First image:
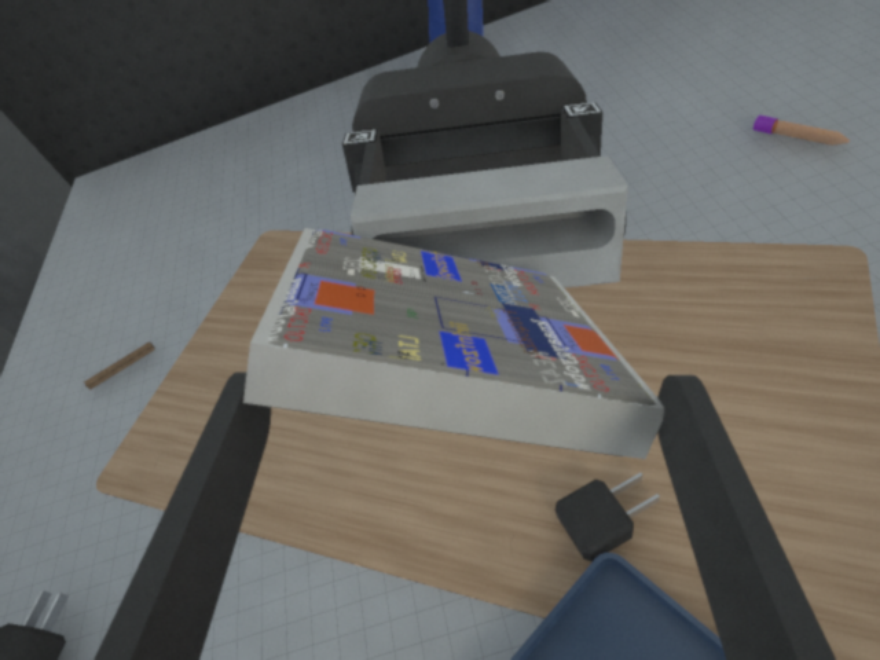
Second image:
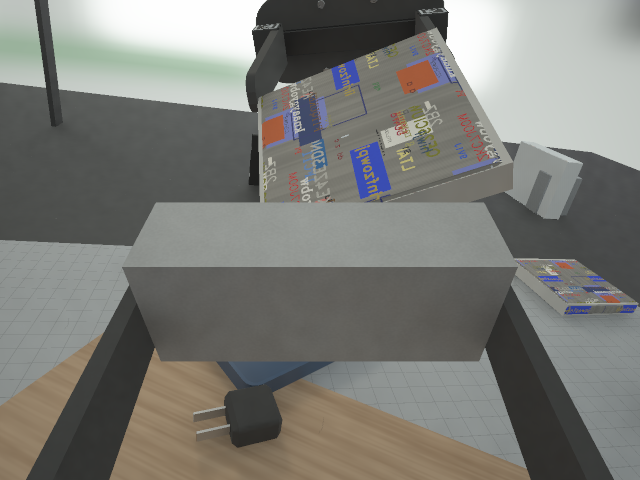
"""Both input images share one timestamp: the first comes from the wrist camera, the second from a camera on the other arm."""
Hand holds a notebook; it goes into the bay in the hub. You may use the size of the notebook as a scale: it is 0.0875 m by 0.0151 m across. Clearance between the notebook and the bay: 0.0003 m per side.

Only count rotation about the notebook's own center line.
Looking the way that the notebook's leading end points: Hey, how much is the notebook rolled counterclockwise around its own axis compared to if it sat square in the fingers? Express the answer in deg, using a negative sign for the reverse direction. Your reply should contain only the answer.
-14

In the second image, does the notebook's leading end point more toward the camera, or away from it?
Toward

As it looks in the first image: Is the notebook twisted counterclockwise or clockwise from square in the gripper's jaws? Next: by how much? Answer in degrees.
Clockwise, 14 deg
